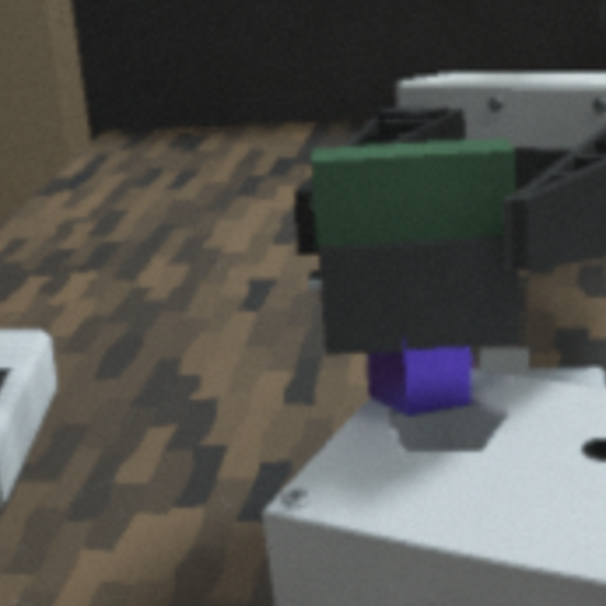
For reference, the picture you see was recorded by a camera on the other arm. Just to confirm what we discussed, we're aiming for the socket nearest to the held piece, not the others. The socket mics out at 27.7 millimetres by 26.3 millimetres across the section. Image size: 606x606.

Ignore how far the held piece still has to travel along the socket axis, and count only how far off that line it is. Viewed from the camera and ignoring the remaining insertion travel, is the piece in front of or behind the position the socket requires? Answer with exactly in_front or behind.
behind
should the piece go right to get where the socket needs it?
yes
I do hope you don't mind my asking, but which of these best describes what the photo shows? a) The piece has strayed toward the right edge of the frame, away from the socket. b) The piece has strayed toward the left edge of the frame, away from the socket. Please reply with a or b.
b
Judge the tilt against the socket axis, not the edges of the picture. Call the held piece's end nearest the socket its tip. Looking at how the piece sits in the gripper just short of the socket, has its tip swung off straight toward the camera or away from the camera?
Its tip has swung 7° toward the camera.
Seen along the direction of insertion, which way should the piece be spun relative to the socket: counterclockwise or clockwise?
It should be spun clockwise.
